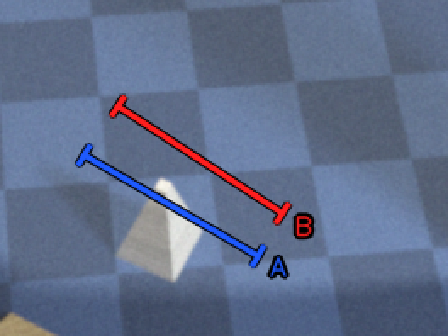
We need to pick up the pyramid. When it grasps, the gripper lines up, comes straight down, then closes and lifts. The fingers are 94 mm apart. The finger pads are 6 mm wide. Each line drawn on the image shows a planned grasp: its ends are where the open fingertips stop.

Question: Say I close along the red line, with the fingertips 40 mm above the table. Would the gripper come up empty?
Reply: Yes
